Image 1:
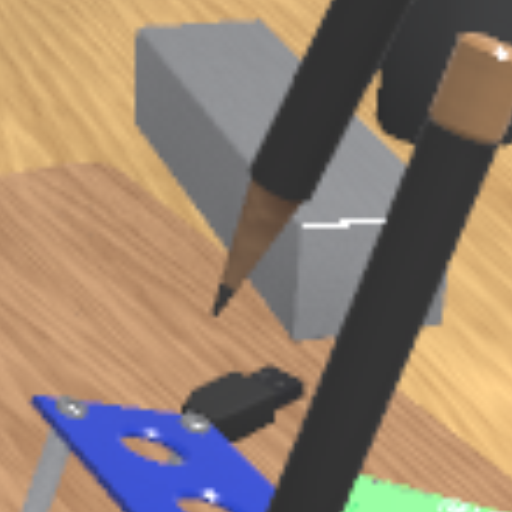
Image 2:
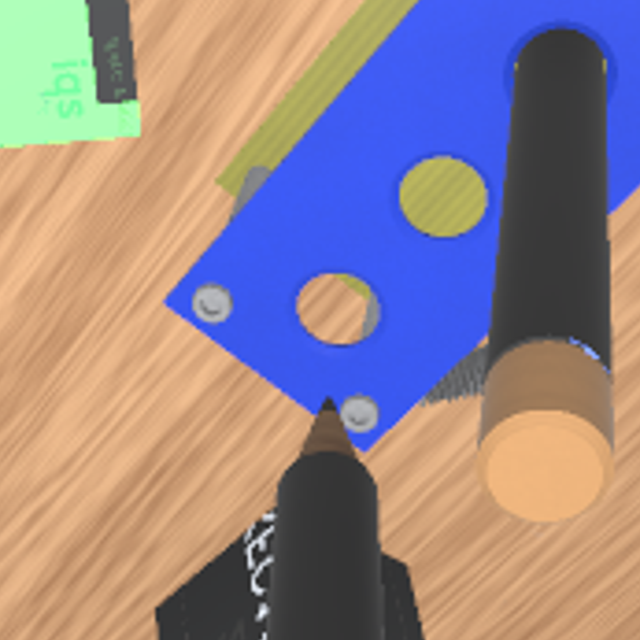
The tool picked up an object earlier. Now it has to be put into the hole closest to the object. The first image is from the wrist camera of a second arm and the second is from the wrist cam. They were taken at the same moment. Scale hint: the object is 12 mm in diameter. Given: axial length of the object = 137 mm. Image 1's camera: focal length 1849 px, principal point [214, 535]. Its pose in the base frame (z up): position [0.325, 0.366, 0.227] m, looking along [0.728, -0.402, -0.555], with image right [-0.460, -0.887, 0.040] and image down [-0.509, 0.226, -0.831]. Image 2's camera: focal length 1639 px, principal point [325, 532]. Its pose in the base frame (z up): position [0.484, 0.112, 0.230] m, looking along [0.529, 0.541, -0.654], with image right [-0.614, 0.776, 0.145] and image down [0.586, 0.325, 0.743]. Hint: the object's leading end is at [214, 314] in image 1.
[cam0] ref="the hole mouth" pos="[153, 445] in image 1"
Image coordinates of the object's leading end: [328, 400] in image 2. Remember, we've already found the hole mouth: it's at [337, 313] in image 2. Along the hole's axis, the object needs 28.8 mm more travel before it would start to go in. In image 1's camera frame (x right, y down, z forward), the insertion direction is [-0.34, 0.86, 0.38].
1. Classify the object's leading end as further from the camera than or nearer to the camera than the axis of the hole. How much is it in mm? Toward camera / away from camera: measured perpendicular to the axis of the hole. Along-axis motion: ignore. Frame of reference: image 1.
nearer, 3.1 mm

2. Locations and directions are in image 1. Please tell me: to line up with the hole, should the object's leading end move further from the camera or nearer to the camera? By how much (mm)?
further, 3.1 mm

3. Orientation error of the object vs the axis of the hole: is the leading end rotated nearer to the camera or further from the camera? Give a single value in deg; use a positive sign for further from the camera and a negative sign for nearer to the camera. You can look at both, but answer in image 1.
9

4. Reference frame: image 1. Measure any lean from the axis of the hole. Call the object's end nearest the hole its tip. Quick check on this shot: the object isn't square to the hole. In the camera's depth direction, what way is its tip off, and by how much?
Away from the camera, 9°

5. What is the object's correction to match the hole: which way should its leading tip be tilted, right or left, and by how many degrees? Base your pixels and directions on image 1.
Right, 5 degrees

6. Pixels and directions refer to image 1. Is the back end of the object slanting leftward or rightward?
It slants rightward.
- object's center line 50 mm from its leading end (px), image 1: [337, 69]
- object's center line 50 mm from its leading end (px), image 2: [325, 594]
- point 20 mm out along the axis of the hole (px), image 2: [319, 383]
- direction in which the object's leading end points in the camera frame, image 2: [0.01, -0.48, 0.88]
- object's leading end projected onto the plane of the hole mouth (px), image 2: [353, 297]
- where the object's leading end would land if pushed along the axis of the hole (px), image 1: [161, 454]
